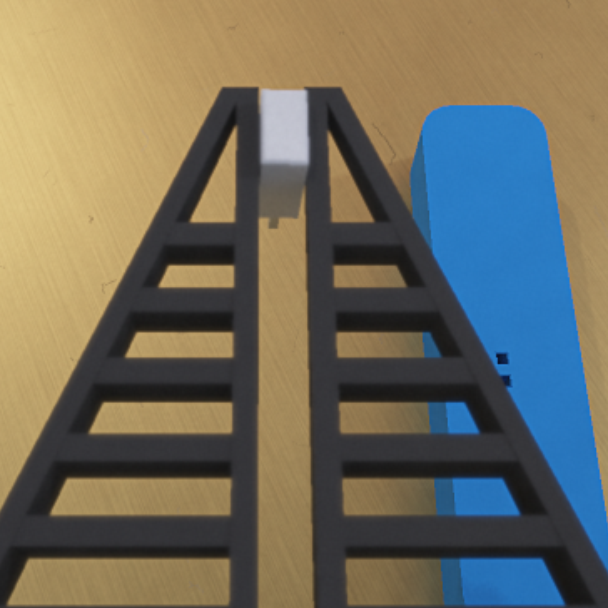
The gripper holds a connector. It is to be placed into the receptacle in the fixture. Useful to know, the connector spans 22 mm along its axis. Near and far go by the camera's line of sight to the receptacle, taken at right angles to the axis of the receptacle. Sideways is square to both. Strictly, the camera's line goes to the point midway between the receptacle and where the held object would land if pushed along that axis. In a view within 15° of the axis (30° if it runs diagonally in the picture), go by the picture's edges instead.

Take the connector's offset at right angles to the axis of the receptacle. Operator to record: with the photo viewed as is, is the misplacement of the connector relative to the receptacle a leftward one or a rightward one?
Leftward
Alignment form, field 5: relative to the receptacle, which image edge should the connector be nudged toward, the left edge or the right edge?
Right edge
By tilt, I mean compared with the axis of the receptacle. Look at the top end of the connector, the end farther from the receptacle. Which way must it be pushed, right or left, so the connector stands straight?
Left
